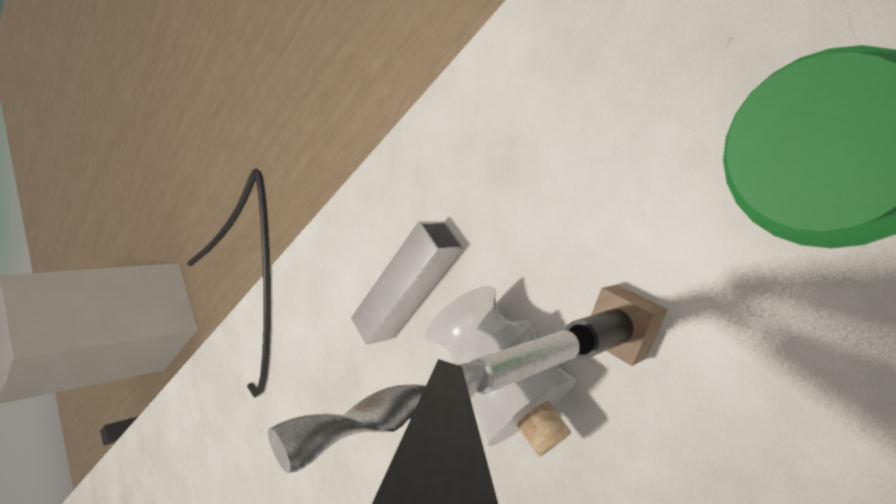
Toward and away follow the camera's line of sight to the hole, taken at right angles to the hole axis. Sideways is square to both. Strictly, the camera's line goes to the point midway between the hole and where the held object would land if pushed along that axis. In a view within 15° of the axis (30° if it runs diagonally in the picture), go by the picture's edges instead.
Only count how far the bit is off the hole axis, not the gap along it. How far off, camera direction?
0.9 mm too close to the camera.
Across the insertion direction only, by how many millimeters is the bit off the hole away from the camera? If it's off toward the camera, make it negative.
-0.9 mm
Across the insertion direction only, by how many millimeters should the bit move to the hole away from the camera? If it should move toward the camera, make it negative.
+0.9 mm
